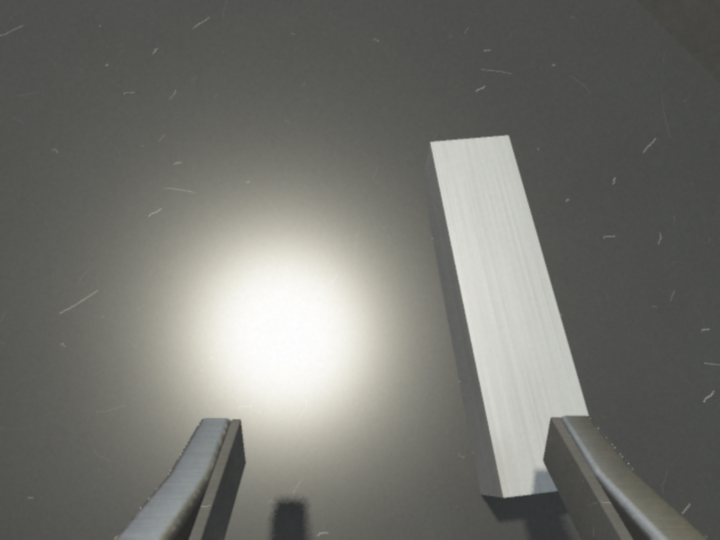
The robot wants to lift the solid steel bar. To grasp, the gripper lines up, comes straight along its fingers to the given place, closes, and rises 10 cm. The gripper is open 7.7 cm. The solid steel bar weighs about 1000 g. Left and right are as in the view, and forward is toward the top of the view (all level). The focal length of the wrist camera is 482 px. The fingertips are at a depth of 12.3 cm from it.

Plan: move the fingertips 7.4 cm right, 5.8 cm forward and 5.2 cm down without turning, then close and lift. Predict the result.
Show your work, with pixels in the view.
Open fingertips: (469, 296) and (660, 295)
Their height above the table: 1.1 cm
Way in: a finger hits the solid steel bar at (474, 355).
Answer: A finger hits the solid steel bar on the way in.
